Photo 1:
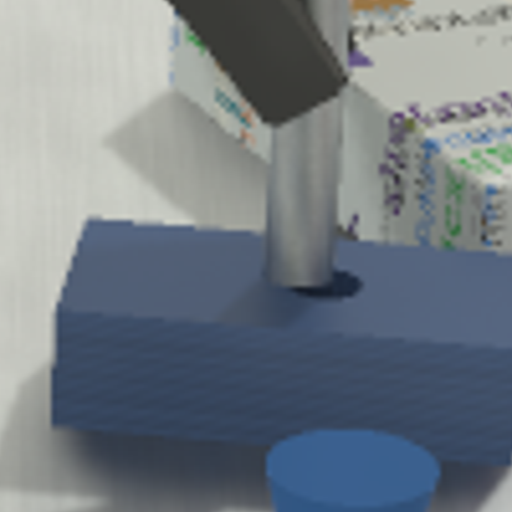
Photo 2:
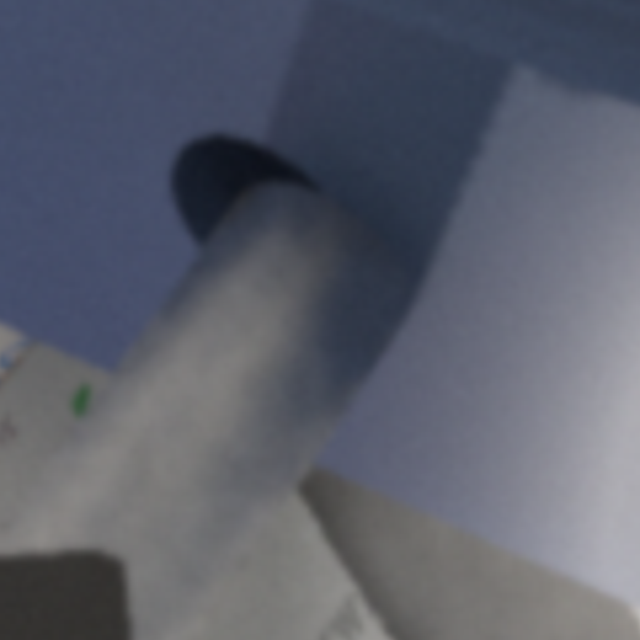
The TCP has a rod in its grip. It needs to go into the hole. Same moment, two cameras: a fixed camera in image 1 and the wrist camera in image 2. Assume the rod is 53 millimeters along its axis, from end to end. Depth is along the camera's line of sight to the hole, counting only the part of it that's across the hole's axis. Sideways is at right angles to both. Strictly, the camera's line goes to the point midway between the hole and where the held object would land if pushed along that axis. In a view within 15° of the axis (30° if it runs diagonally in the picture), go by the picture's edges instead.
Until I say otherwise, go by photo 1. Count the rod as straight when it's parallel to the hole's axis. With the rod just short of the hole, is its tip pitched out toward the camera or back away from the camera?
Out toward the camera
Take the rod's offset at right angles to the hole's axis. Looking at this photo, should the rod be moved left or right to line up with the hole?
It should be moved right.
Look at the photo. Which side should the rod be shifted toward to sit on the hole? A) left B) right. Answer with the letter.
B
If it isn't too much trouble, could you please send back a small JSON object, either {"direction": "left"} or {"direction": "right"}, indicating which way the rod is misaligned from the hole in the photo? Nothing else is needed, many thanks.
{"direction": "left"}
